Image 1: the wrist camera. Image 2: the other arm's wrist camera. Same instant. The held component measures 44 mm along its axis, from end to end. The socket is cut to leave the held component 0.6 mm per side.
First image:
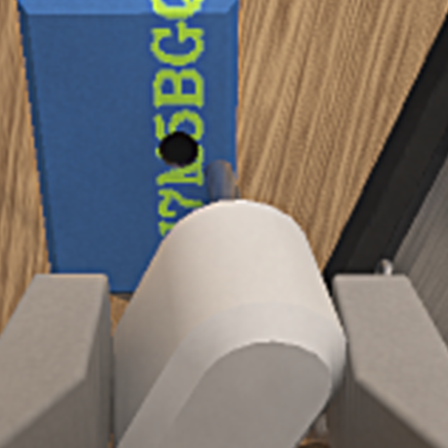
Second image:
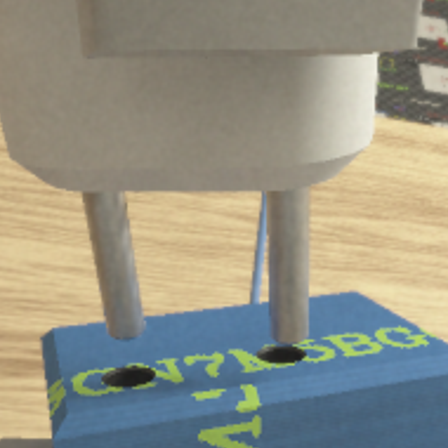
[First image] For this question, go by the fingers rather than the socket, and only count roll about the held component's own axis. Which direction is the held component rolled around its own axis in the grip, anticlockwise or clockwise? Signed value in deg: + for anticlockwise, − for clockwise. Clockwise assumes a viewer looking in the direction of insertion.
-27

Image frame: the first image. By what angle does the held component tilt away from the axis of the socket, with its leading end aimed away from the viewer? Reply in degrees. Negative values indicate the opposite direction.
-3

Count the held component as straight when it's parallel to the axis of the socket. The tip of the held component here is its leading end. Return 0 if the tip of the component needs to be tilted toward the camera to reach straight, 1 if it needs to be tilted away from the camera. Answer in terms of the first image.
1

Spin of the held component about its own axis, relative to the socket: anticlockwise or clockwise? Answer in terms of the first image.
clockwise

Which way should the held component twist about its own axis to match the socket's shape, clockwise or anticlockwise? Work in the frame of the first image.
anticlockwise

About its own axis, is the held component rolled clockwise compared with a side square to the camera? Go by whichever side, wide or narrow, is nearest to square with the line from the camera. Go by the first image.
yes
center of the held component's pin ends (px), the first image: (191, 219)
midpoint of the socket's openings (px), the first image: (180, 203)
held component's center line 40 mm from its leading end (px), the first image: (227, 412)
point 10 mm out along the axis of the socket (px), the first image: (177, 235)
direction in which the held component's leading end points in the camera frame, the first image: [-0.12, -0.55, 0.83]
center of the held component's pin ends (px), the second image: (206, 335)
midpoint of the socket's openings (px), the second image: (207, 364)
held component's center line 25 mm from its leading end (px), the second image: (185, 100)
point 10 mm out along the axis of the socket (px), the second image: (203, 284)
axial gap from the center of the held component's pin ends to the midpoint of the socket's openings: 4.5 mm
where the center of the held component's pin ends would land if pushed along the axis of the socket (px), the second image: (208, 371)
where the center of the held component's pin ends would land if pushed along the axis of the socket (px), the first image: (192, 206)
